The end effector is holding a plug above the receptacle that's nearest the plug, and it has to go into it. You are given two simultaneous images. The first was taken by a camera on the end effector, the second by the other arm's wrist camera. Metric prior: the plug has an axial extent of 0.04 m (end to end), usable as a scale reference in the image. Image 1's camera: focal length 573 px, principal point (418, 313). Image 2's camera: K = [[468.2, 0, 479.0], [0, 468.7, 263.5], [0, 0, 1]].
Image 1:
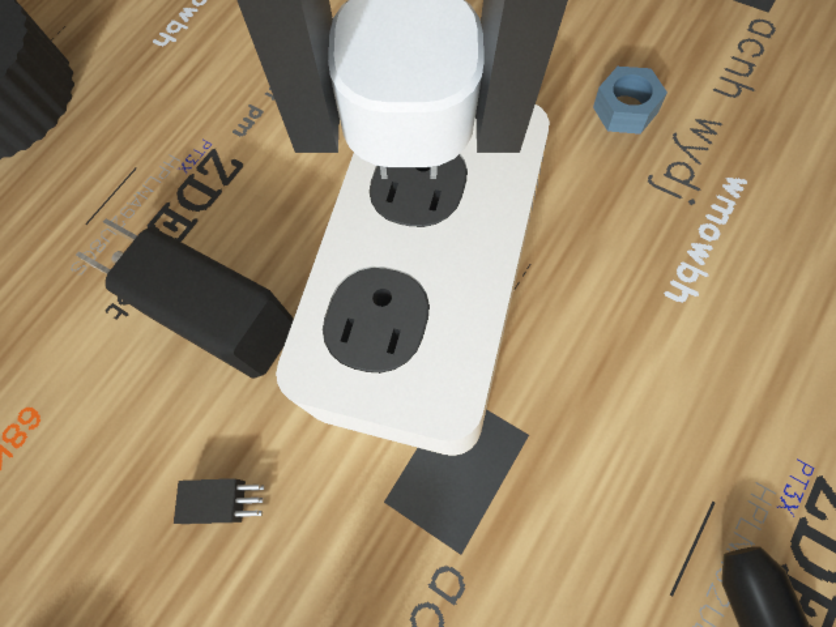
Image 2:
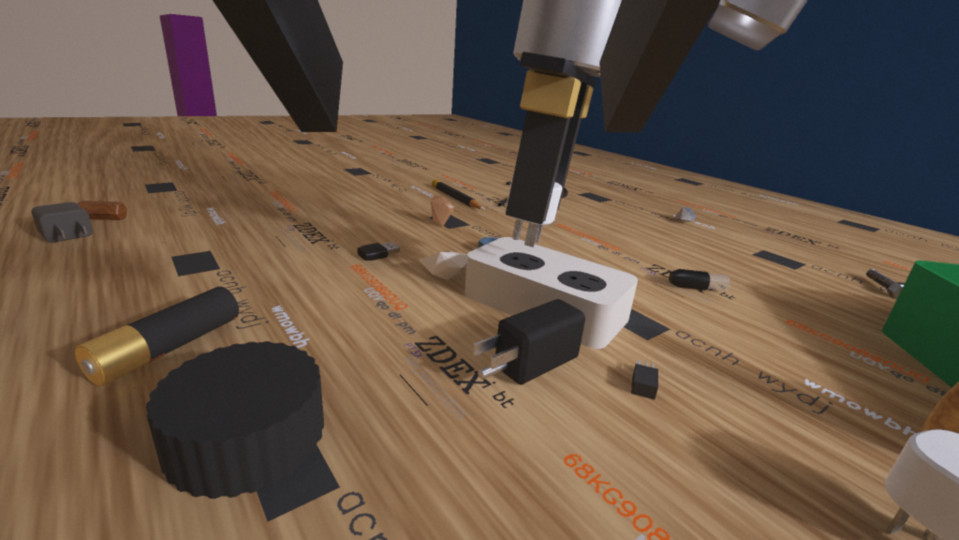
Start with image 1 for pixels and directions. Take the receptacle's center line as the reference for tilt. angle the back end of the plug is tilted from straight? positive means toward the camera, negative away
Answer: +5°
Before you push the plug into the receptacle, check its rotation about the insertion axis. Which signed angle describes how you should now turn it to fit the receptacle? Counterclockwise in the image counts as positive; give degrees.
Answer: -15°
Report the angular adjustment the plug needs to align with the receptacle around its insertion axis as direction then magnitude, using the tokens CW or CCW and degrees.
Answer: CW 15
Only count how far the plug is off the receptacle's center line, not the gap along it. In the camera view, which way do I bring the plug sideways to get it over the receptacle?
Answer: To the right
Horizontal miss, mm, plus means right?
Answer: -1 mm
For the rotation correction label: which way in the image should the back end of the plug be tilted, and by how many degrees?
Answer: Left, 4°
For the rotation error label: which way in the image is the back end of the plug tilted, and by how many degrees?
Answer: Right, 4°
